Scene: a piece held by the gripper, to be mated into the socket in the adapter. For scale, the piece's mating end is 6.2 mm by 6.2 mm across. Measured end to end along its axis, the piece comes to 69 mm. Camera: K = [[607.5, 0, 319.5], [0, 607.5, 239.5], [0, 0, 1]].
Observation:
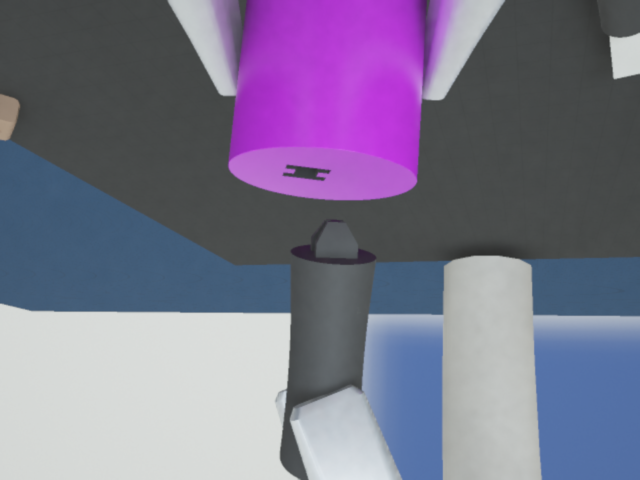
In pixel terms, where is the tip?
(335,220)

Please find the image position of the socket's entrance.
(306,173)

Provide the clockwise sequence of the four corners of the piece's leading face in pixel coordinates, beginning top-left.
(325,219), (342,219), (345,222), (328,221)

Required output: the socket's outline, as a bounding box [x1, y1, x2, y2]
[284, 165, 329, 180]

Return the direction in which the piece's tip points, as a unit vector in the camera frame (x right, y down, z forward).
[0.06, -0.98, -0.17]

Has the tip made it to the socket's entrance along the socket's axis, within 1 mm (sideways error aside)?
no

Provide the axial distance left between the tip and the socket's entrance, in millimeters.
8.1 mm

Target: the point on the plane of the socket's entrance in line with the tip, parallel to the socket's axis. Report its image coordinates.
(339,169)

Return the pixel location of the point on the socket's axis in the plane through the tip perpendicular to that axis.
(301,222)

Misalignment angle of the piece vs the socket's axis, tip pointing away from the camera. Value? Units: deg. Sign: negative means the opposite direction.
-19

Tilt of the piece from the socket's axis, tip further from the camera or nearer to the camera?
nearer

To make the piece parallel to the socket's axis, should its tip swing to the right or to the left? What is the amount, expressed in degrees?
right, 1°

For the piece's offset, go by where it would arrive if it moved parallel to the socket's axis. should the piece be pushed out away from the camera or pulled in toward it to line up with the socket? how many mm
pushed out away from the camera, 3.6 mm

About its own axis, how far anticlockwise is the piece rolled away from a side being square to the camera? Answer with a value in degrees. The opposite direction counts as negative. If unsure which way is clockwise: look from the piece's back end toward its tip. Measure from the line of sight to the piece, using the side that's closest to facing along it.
-10
